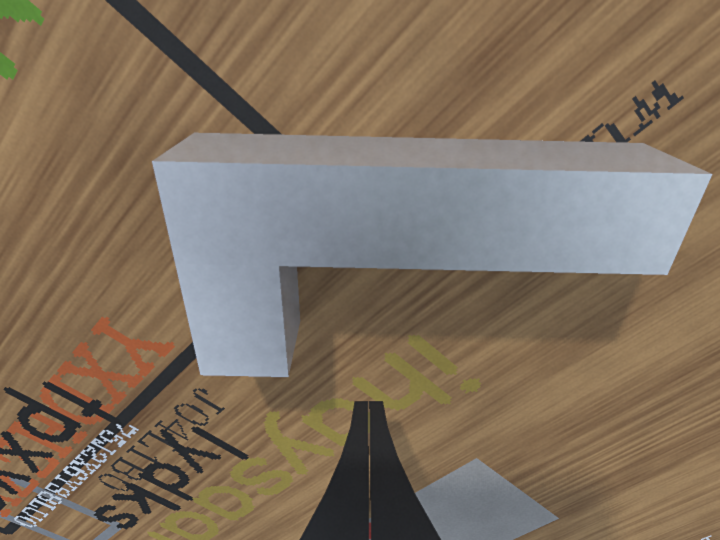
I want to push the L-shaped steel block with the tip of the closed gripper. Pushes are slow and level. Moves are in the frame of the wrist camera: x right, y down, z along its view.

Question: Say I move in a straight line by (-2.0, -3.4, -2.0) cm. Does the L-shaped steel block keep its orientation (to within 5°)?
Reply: No

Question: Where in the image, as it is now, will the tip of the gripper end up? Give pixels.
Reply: (261, 258)
